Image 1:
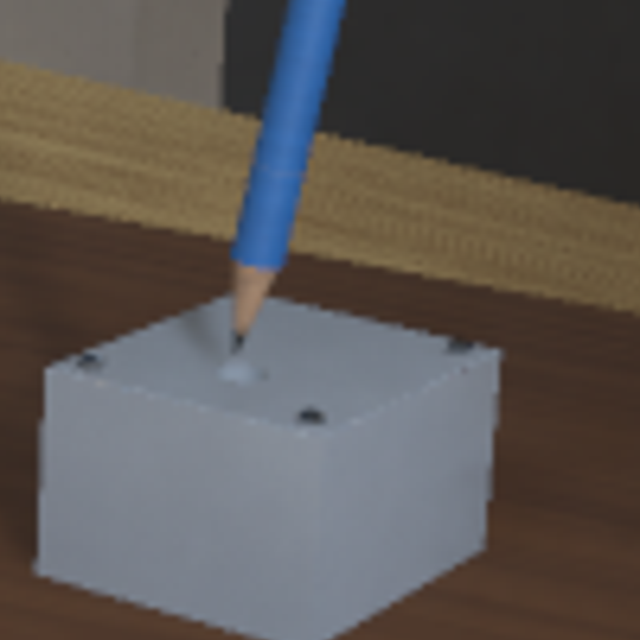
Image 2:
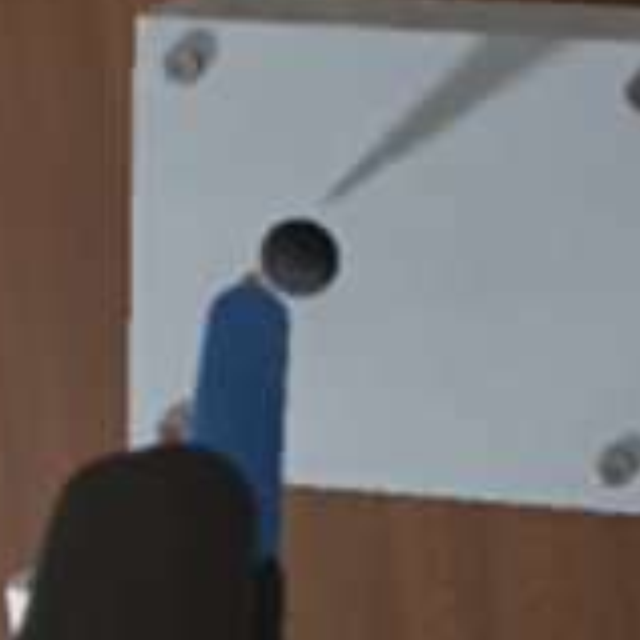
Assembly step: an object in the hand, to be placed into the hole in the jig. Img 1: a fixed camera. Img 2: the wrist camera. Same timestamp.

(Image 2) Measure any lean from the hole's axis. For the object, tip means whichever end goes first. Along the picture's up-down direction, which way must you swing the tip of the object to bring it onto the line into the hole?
Downward

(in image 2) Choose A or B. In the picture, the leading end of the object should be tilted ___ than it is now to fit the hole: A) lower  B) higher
A

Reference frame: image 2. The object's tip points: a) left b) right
a

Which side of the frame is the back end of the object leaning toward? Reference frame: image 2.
Right

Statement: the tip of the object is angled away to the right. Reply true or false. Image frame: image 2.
false

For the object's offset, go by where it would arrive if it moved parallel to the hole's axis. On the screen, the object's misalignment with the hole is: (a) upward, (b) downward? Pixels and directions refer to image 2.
(b) downward

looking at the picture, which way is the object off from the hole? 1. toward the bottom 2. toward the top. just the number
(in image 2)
1

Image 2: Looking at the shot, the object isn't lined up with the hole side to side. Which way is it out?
Left

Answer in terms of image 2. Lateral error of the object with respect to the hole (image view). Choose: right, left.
Left

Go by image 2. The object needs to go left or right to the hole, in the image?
Right
